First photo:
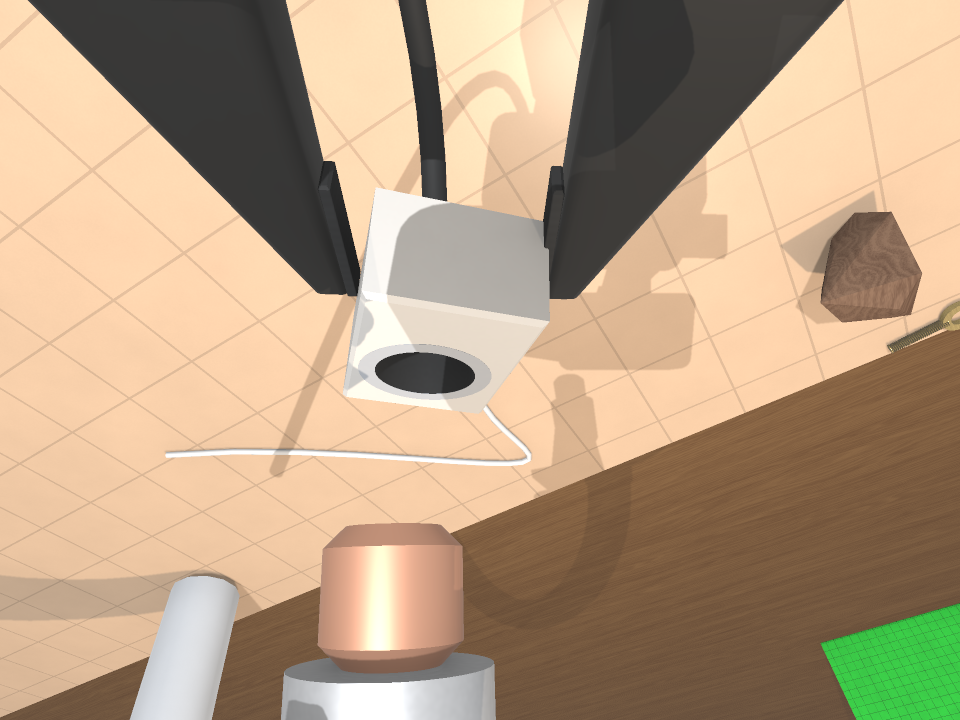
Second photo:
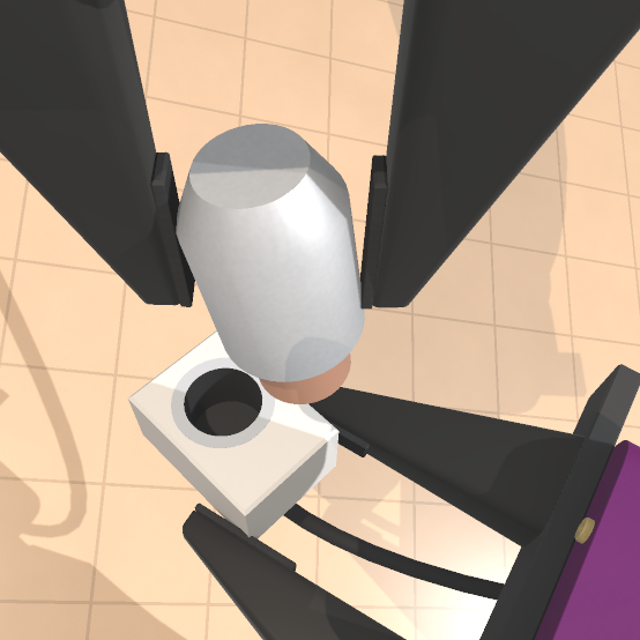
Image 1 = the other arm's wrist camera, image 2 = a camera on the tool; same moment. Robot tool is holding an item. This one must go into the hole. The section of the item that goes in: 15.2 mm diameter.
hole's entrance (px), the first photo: [425, 374]
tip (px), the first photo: [394, 526]
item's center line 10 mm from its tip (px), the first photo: [392, 623]
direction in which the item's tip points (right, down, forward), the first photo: [-0.02, -0.95, 0.31]
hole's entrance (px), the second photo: [223, 401]
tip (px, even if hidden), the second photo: [305, 370]
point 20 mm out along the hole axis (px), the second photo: [212, 346]
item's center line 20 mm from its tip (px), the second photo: [285, 294]
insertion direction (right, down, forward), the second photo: [-0.01, 0.54, 0.84]
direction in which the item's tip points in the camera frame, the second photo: [0.14, 0.55, 0.83]
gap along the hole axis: 27 mm
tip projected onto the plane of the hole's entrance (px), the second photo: [305, 445]
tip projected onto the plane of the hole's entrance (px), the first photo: [413, 312]
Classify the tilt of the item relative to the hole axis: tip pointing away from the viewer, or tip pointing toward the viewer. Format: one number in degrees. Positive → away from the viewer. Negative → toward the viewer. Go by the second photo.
-2
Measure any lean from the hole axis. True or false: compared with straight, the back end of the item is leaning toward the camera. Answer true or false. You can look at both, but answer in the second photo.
false
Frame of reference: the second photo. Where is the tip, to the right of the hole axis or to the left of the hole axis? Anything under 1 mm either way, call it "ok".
right
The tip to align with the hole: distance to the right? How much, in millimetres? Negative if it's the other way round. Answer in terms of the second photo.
-15
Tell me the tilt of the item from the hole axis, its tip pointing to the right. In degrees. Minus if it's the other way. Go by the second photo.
8
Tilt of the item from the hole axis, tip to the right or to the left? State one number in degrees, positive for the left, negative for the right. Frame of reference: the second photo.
-8
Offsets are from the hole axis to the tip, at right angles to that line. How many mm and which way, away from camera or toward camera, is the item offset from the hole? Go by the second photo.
12 mm toward the camera.
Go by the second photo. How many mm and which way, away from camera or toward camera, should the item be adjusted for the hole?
12 mm away from the camera.
